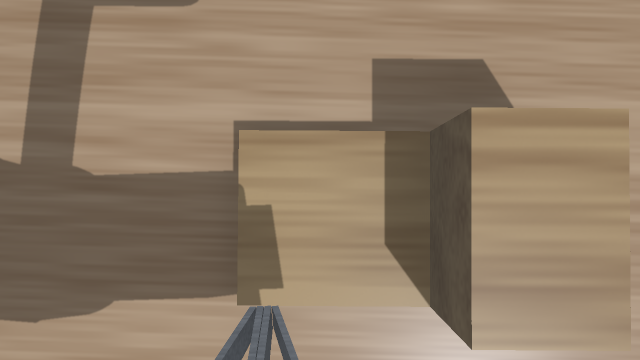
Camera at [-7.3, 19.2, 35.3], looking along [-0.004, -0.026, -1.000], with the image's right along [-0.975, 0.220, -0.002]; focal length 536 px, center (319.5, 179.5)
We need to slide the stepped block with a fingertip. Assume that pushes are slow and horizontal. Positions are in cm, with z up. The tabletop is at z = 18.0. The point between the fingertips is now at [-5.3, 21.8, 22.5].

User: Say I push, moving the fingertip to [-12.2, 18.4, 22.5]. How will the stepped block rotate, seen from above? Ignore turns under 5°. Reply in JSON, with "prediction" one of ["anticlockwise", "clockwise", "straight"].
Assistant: {"prediction": "clockwise"}
